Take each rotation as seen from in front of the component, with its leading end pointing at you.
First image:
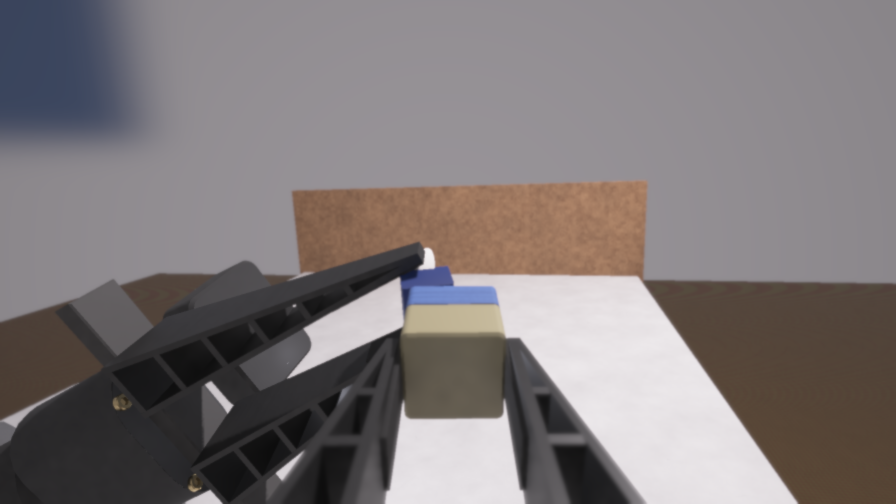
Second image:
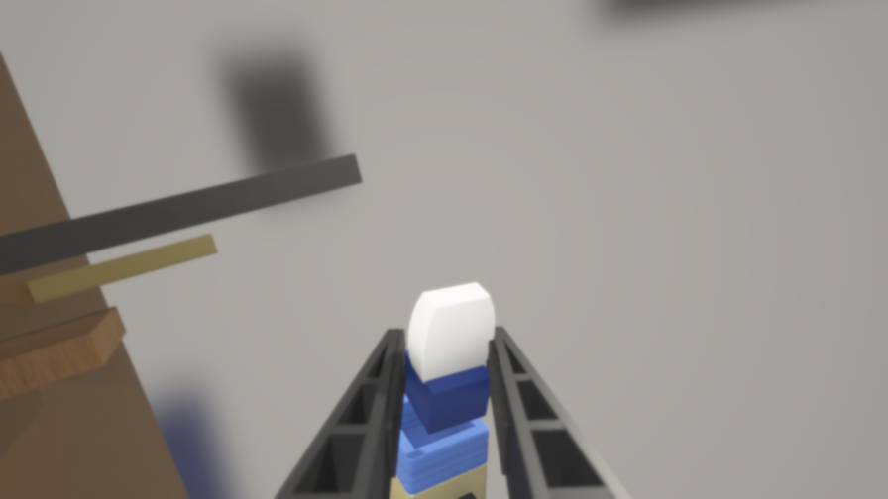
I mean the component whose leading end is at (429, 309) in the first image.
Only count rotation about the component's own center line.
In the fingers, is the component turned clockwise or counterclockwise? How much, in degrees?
clockwise, 26°

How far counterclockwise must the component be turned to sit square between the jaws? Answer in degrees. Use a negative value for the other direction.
26

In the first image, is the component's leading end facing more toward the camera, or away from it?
toward
